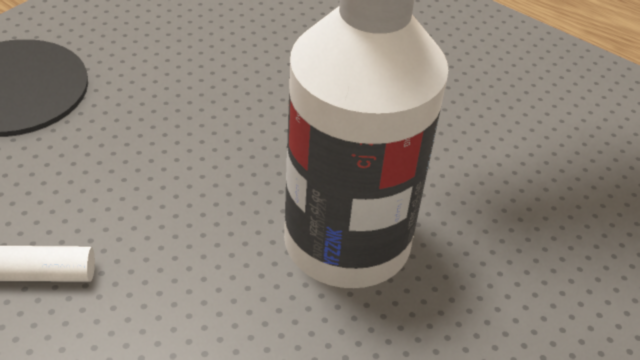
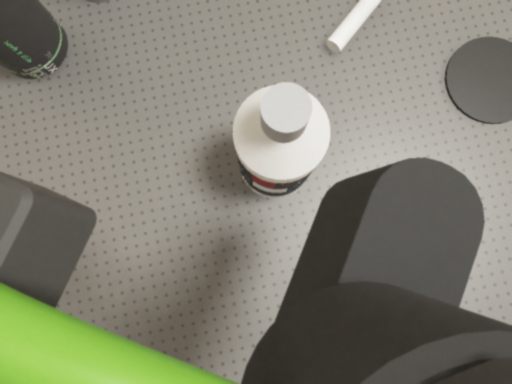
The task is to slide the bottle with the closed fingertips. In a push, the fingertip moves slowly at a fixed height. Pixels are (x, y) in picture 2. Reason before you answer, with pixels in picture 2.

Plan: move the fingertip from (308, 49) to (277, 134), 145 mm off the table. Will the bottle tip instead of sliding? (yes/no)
Center of mass: (278, 147)
The push is 145 mm up, and the edge of the base is 32 mm past the center of mass.
Tipping takes table friction over about 0.2, and most tables have more.
Answer: yes
